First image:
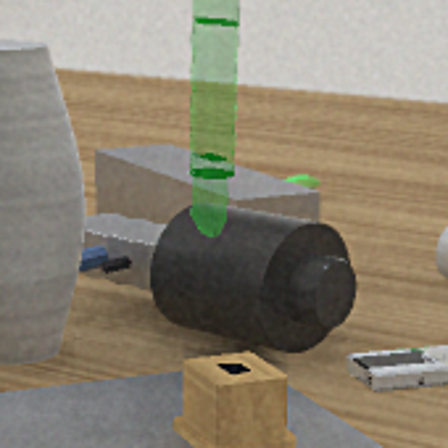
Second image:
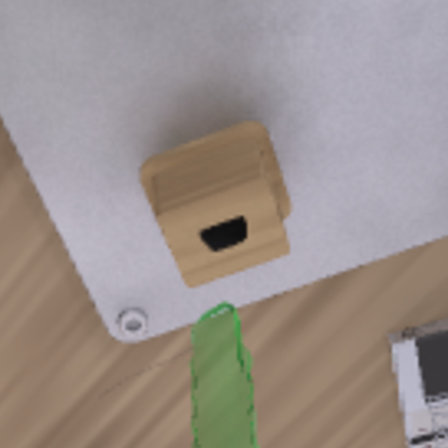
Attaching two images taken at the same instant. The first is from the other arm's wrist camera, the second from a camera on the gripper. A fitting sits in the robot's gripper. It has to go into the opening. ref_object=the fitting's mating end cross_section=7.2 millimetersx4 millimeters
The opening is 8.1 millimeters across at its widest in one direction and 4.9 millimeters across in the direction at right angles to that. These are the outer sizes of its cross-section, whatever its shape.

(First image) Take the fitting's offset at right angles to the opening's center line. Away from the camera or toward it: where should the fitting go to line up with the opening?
Away from it
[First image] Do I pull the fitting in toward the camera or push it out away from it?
Push it out away from the camera, 4.6 mm.
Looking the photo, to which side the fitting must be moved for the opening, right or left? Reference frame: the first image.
Right
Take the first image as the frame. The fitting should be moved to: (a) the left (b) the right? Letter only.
b
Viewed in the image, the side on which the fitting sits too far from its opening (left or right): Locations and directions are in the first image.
Left
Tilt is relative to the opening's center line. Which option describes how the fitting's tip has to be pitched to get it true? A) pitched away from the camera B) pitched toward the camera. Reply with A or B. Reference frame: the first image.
B
